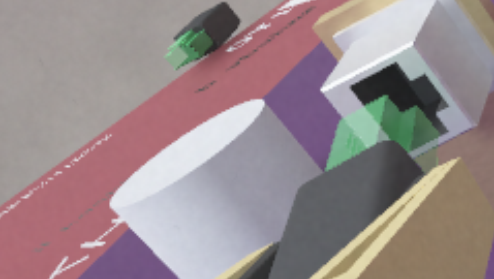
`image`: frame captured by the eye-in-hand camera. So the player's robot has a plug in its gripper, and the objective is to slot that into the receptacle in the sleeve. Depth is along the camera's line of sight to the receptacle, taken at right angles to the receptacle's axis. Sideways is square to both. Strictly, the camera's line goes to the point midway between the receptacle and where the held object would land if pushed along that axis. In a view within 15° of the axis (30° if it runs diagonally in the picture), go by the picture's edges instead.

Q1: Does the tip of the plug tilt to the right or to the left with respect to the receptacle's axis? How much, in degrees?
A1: 7.2 degrees left
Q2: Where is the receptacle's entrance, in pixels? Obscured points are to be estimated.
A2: (399, 109)
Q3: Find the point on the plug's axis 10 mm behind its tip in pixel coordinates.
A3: (382, 180)
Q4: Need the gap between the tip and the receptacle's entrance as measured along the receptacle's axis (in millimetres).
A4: 7.3
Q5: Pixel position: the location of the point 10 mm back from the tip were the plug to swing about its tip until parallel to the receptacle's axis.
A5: (370, 180)
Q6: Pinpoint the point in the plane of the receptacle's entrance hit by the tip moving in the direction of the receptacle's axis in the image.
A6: (403, 112)
